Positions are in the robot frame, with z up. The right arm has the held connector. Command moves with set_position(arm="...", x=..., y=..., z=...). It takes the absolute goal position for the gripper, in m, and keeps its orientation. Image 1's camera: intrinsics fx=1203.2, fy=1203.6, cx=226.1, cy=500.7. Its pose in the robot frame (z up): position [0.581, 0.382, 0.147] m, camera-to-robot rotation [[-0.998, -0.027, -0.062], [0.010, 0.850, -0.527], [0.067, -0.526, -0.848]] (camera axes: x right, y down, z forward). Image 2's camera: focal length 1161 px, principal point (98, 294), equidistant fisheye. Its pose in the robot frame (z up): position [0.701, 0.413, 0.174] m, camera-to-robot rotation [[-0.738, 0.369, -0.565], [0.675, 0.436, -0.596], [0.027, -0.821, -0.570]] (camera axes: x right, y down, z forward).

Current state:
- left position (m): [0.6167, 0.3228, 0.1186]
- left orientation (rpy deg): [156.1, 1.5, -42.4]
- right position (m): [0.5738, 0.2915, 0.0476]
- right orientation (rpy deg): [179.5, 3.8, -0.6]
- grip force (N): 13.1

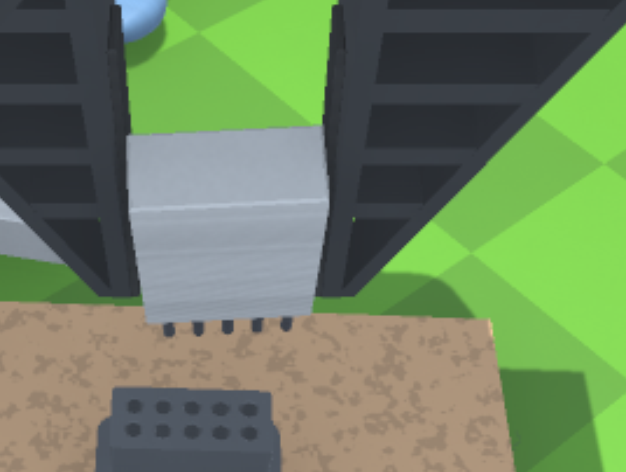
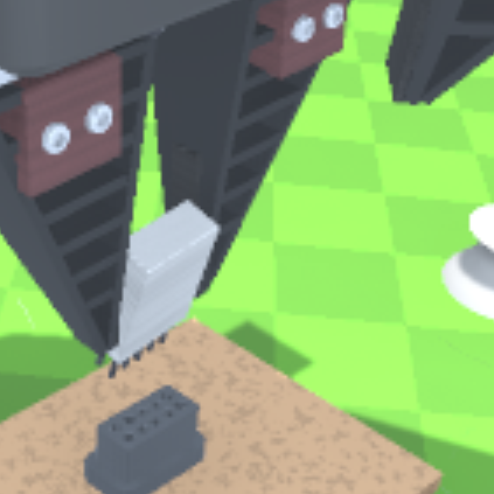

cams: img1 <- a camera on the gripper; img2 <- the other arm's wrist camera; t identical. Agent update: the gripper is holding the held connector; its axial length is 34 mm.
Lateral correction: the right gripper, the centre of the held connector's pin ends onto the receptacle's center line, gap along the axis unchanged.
set_position(arm="right", x=0.5776, y=0.3010, z=0.0476)
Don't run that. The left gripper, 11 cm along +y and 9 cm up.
set_position(arm="left", x=0.6167, y=0.4328, z=0.2086)
